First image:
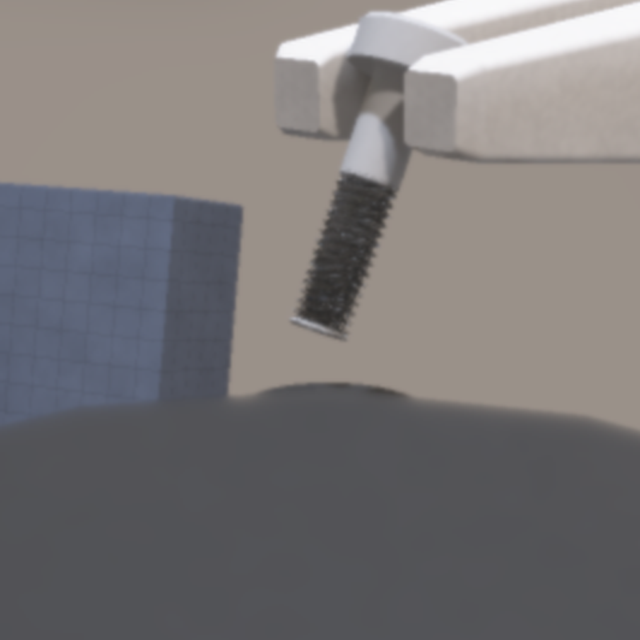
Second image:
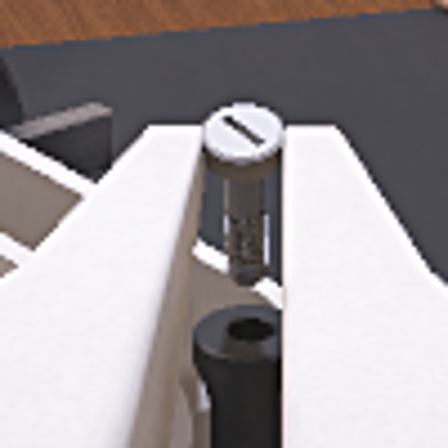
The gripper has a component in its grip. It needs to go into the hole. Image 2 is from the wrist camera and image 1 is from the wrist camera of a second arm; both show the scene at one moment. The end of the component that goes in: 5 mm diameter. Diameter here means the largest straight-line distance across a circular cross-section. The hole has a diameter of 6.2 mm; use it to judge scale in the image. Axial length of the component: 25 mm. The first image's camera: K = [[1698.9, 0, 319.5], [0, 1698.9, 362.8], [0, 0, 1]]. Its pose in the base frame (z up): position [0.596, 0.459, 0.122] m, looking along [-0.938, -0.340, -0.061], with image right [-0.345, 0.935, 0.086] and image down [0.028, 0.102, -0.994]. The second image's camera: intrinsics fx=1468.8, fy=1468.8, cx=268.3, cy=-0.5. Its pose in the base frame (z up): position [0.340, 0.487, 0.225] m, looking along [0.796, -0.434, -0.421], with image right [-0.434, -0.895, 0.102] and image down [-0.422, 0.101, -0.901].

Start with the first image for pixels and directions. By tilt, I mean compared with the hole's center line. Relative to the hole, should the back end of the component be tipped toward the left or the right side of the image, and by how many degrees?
Toward the left side, 17.8 degrees
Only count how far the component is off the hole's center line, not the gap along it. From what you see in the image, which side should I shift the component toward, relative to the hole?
The right
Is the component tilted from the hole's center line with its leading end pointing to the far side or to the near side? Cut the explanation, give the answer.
near side
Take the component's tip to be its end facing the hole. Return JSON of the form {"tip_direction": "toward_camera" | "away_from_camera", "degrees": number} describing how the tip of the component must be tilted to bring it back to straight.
{"tip_direction": "away_from_camera", "degrees": 16.0}
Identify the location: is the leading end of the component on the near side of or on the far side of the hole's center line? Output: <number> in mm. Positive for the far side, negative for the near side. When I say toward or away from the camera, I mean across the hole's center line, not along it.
-2
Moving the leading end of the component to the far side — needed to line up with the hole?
yes
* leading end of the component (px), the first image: (317, 331)
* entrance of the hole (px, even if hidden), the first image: (333, 404)
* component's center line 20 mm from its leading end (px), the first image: (401, 88)
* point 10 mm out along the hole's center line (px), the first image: (335, 281)
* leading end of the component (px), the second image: (246, 273)
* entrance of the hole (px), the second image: (251, 330)
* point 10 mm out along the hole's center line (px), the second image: (252, 255)
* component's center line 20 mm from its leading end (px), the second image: (243, 158)
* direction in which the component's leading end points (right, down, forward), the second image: [0.01, 0.78, 0.62]
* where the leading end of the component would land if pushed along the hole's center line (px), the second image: (245, 320)
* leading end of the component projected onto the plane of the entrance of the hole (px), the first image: (316, 412)
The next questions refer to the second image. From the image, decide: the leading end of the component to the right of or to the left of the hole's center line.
left
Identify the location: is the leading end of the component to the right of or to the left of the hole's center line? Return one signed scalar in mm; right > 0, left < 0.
-1
